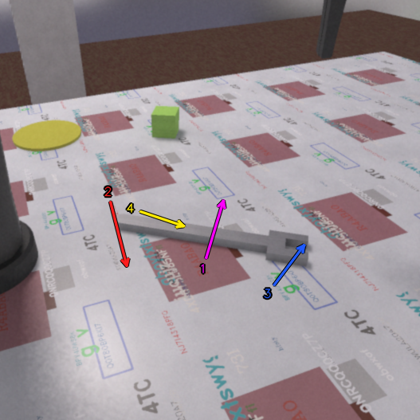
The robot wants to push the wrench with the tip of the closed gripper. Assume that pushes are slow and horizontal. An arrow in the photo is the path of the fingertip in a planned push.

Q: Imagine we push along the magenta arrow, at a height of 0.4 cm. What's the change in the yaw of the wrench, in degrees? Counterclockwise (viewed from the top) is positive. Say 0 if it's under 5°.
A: -32
